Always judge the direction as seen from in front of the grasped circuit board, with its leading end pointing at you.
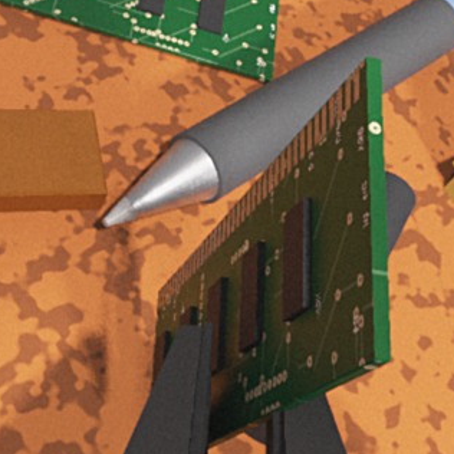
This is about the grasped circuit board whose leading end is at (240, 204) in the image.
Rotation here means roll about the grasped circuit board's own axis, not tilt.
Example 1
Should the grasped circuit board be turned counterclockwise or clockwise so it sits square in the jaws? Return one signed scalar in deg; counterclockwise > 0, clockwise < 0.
-19
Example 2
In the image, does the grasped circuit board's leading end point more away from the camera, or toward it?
away
